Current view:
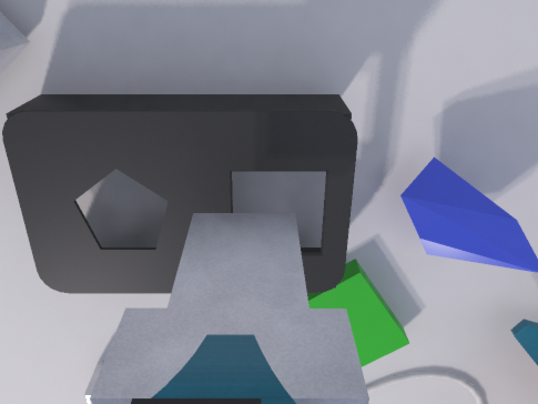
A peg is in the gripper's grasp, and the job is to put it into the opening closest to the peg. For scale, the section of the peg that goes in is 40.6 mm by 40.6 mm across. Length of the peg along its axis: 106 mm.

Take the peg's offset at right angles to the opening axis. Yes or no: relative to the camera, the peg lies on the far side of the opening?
No
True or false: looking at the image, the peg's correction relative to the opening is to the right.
True
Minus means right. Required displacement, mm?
-15 mm
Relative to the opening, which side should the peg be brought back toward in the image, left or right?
Right
